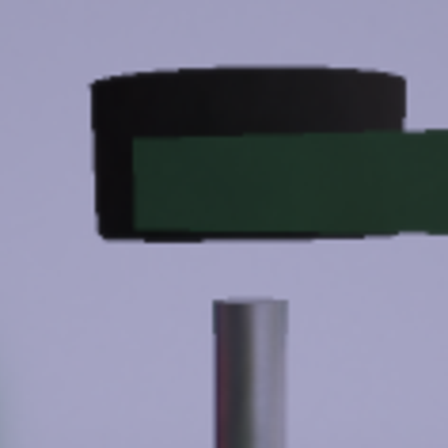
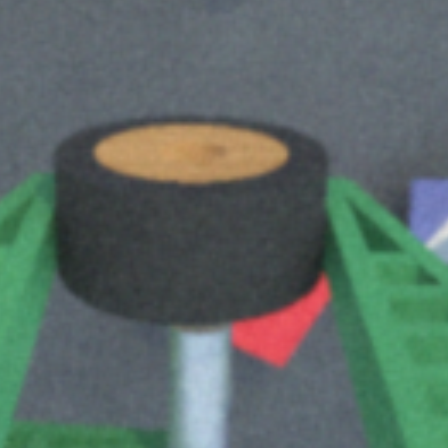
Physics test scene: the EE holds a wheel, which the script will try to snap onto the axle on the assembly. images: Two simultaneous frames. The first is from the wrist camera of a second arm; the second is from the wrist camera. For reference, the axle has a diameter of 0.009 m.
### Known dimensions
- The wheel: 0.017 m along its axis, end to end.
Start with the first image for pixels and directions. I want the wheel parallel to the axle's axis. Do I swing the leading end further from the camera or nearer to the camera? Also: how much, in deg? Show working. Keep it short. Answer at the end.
If it were straight, the wheel would be seen about 89° from end-on
It's seen about 89° from end-on
Its back end leans 89 - 89 = 0°
So: 0 degrees
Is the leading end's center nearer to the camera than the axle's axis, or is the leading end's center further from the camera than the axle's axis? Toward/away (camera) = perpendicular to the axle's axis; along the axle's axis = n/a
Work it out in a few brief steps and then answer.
The first image: leading end at (250, 237), axle at (250, 300)
The second image: leading end at (190, 270), axle at (200, 320)
Let g be the gap along the axis, d the offset away from the first image's camera, and s the offset to the right in the first image
s ≈ 0.0 mm
In the first image it looks 7.4 mm out along the axis: 1.0 g + 0.07 d = 7.4
In the second image it looks -1.5 mm across the axis (right is positive): 1.0 d + 0.01 s = -1.5
Solving: g = 7.5 mm, d = -1.5 mm
So: Nearer
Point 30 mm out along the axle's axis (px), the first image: (250, 37)
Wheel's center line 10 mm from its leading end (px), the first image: (248, 149)
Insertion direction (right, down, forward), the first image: [0.00, 0.97, 0.23]
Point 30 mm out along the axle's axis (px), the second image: (204, 113)
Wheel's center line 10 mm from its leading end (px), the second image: (191, 202)
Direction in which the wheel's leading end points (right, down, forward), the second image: [-0.01, 0.95, 0.32]
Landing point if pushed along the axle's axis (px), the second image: (189, 319)
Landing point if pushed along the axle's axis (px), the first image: (250, 301)
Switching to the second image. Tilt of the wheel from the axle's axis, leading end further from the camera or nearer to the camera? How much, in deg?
1 degree nearer
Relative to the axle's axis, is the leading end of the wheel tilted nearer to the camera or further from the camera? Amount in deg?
1 degree nearer
